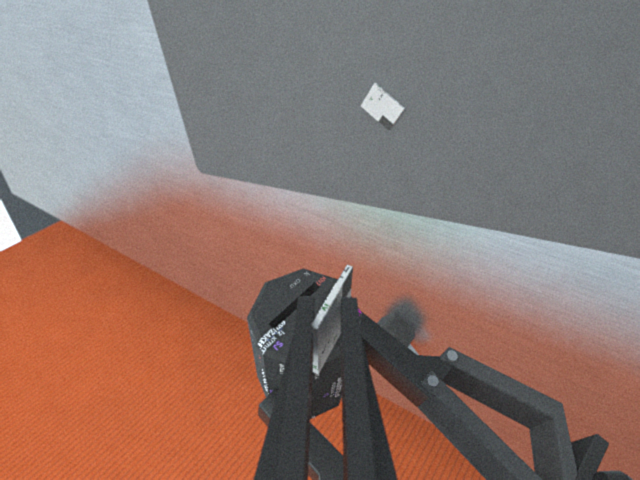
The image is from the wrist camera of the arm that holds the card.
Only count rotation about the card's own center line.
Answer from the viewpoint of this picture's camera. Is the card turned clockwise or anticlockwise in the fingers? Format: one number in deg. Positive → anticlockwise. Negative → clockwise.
-26

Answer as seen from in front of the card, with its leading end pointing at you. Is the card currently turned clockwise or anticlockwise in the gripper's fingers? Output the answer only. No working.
Anticlockwise

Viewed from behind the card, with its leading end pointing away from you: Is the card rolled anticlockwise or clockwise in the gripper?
Clockwise

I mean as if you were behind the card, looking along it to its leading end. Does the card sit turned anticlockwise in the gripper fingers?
No
